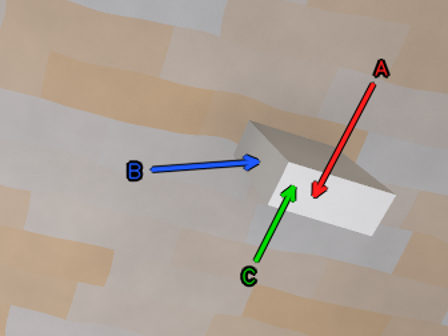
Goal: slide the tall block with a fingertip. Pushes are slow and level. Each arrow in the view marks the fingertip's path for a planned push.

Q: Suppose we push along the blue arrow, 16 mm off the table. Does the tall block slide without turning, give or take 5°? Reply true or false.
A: true
